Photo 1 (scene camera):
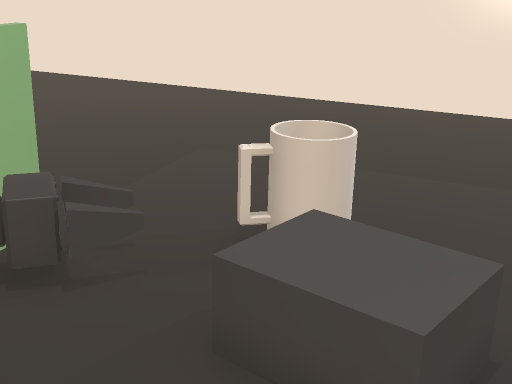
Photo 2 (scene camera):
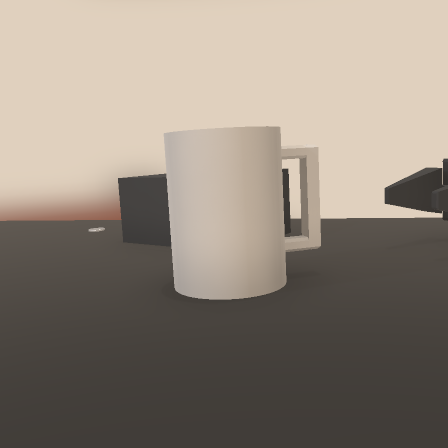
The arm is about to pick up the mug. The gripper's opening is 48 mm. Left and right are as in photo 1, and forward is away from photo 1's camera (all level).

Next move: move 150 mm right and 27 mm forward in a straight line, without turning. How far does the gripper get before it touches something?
About 93 mm
